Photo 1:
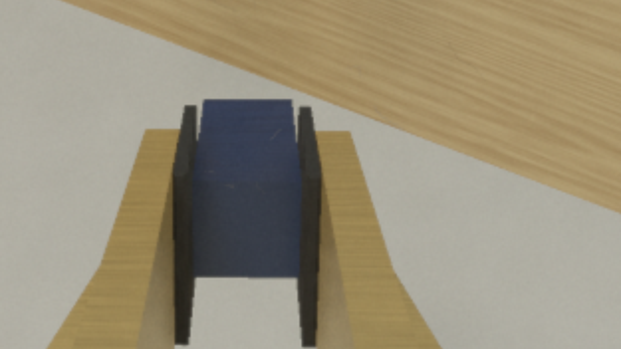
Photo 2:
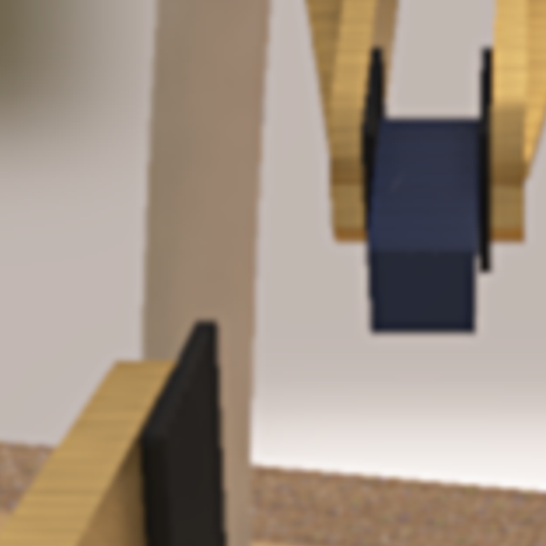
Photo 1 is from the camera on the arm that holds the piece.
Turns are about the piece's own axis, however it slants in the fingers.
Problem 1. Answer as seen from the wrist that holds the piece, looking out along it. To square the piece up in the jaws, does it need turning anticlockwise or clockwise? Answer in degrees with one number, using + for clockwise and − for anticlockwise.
0
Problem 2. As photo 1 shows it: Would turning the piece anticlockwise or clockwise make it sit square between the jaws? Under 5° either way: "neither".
neither
